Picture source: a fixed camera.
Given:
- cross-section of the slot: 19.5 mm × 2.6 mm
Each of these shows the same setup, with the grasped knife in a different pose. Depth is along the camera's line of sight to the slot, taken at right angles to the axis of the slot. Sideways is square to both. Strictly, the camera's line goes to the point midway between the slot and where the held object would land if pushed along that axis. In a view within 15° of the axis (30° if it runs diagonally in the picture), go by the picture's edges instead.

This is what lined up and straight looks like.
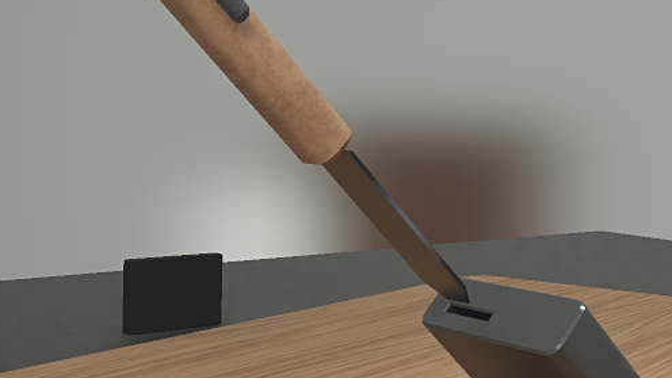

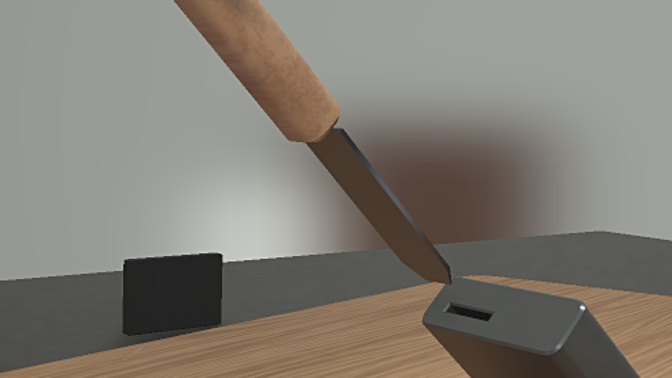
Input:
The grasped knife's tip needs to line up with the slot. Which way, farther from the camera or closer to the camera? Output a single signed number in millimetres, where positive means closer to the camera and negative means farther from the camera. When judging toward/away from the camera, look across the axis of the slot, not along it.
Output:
-2.1
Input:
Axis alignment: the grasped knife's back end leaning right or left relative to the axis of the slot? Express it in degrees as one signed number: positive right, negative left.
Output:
+2
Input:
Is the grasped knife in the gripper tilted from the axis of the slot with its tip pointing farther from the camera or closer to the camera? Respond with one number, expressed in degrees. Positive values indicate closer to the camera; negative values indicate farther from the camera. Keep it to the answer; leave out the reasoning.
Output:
-5
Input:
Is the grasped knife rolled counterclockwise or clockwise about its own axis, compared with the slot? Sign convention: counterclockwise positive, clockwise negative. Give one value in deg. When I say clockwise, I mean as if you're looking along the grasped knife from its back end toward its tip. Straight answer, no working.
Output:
+3
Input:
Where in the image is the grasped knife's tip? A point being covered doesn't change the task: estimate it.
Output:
[439, 281]
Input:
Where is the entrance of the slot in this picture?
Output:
[467, 311]
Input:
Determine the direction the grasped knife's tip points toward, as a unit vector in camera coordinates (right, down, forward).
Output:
[0.41, 0.70, 0.58]
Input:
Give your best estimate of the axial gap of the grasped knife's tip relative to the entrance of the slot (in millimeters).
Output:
16.0 mm

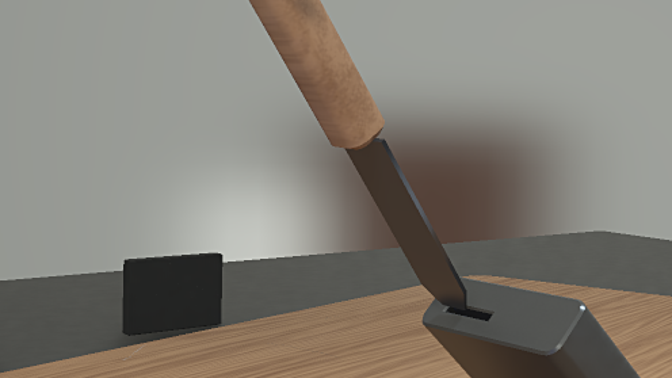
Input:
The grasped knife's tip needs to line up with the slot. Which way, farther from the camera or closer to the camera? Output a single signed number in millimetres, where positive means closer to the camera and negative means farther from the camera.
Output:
+4.5
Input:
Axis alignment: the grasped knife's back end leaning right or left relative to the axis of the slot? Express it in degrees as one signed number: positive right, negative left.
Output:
+9
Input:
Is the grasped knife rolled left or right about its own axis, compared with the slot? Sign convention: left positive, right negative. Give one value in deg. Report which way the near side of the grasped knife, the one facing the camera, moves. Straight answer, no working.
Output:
-2
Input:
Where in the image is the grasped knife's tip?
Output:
[454, 306]
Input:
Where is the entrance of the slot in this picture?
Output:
[467, 311]
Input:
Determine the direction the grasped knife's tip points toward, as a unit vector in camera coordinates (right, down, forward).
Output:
[0.34, 0.80, 0.49]
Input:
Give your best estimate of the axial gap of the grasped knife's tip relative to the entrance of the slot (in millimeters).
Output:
1.4 mm

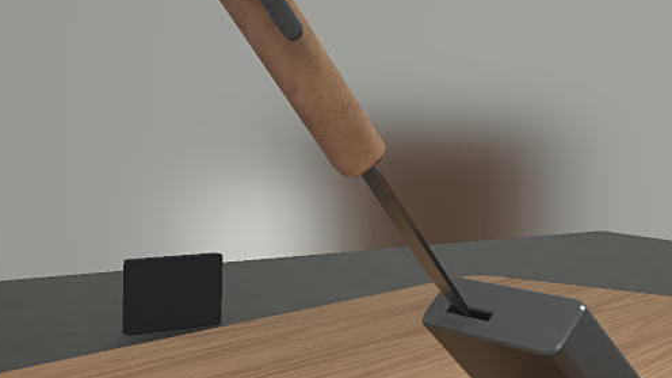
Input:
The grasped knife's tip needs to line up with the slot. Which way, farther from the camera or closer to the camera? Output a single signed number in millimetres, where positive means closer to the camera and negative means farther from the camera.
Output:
+1.4
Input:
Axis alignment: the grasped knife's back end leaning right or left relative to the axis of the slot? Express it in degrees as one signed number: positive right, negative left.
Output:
+5
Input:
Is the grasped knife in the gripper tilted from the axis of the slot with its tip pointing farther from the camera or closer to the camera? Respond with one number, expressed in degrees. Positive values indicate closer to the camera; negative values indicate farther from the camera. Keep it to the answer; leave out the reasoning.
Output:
-8
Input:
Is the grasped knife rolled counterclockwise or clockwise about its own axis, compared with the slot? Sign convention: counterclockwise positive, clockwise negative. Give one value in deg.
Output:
-17
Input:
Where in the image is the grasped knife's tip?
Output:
[459, 309]
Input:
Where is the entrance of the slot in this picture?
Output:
[467, 311]
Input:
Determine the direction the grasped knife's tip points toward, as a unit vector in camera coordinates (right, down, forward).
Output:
[0.33, 0.72, 0.61]
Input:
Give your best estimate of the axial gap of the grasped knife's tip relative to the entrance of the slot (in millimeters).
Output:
1.6 mm

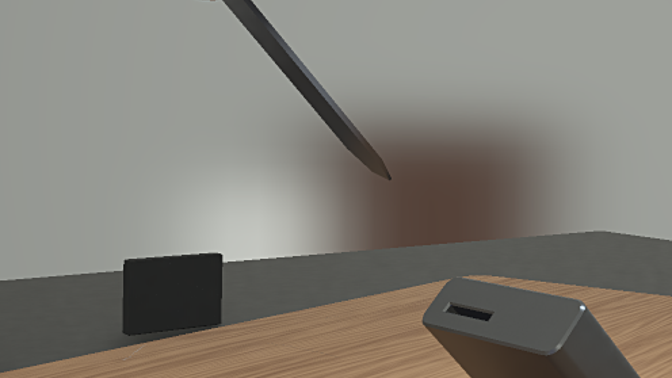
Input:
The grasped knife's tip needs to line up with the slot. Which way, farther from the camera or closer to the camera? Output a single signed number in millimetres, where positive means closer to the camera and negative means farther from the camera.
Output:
-13.8
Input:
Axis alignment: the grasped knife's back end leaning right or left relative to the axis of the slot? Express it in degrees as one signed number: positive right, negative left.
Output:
0
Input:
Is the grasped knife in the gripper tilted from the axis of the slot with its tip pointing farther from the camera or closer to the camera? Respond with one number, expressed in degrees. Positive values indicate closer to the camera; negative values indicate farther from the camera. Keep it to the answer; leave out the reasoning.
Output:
0
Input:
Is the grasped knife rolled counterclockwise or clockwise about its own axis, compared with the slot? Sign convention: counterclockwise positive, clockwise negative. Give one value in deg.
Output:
-13
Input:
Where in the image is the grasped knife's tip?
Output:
[382, 175]
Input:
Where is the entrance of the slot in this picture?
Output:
[467, 311]
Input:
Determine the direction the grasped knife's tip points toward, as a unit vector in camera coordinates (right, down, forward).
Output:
[0.47, 0.71, 0.52]
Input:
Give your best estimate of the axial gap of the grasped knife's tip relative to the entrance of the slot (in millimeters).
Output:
60.4 mm

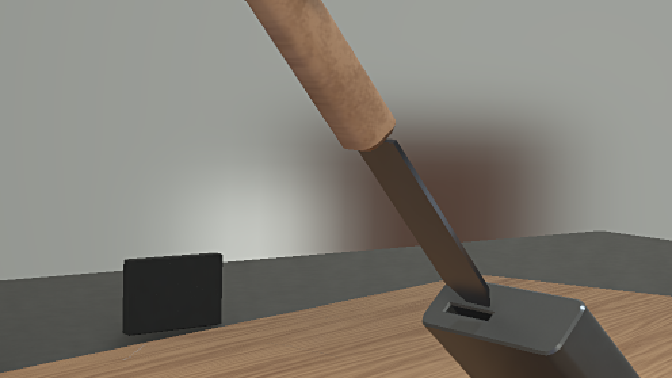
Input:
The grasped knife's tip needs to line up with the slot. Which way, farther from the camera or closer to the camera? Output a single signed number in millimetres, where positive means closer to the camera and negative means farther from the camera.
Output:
-4.1
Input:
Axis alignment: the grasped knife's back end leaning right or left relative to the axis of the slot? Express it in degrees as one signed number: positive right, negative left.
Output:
+6
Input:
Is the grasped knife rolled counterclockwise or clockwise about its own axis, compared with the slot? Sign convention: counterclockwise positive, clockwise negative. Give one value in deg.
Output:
+1
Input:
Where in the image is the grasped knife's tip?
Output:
[478, 303]
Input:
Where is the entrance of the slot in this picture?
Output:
[467, 311]
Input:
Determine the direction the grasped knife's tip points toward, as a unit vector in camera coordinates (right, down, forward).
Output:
[0.39, 0.77, 0.50]
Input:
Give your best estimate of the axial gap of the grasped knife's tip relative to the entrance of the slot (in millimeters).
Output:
2.7 mm
